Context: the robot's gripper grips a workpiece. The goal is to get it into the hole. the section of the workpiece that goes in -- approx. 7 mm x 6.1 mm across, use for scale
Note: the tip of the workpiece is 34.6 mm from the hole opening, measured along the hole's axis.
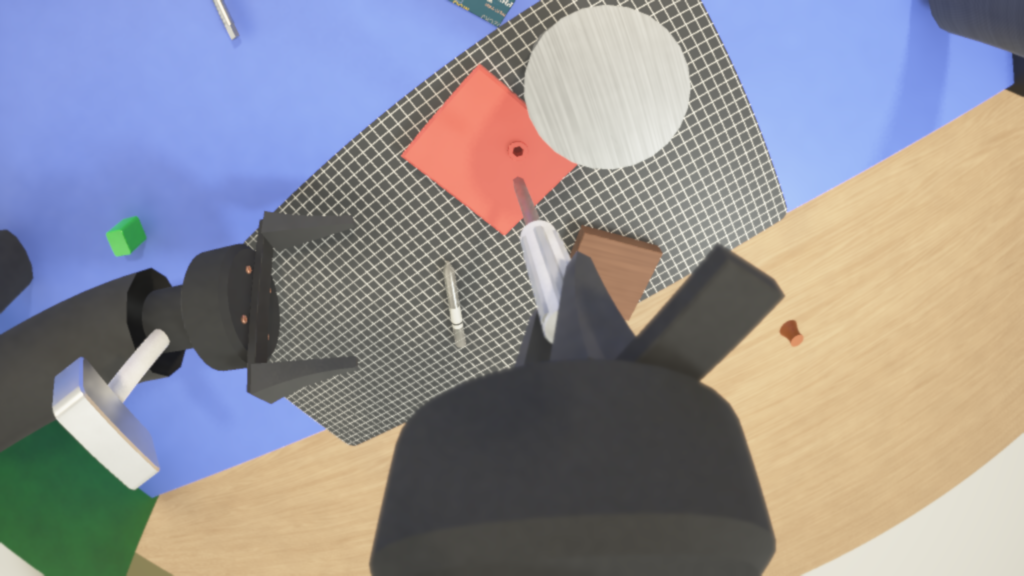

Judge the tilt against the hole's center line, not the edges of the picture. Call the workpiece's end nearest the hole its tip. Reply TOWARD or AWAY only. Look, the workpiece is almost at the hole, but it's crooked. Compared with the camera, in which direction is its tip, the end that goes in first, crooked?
AWAY
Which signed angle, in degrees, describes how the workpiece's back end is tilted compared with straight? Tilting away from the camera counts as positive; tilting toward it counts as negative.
-2°
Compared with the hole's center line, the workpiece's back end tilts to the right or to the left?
Right
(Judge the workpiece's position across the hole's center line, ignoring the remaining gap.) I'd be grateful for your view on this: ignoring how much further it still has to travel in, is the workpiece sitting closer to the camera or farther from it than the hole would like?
farther
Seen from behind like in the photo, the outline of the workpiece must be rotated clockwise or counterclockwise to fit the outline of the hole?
clockwise
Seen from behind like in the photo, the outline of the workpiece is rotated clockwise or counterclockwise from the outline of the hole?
counterclockwise
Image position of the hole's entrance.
[518, 151]
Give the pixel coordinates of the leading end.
[518, 181]
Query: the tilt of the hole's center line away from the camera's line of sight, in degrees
18
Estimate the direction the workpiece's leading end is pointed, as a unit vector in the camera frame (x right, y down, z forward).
[-0.09, -0.52, 0.85]
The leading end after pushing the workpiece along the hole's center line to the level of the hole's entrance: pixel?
[515, 162]
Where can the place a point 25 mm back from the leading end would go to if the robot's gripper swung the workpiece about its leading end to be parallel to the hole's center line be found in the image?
[520, 198]
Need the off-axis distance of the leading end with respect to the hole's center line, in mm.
7.5
